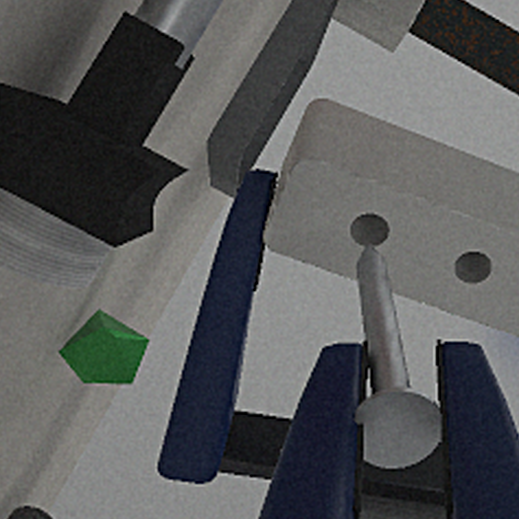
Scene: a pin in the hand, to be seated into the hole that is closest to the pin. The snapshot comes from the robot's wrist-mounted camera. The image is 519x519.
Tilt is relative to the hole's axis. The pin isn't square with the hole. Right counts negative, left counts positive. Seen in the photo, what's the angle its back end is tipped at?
-6.0°

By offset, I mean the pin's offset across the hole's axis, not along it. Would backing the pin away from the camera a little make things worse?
No

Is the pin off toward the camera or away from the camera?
toward the camera

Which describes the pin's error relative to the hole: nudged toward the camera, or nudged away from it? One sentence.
It's nudged toward the camera.

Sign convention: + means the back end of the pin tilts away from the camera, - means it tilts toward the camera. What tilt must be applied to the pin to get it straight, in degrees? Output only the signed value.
+5.5
